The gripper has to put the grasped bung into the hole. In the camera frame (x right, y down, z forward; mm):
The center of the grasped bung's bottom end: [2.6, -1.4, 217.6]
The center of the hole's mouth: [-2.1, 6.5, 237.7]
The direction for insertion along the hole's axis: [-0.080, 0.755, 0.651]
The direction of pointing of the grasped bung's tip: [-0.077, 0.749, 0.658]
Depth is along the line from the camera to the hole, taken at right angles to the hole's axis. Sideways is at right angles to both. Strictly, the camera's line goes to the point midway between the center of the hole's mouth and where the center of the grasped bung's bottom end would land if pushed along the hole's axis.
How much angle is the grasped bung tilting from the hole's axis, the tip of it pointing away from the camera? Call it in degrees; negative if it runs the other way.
+1
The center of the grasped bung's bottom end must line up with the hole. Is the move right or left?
left
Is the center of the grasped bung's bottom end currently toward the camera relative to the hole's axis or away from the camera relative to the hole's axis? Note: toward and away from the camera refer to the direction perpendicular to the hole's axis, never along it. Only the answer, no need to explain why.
toward
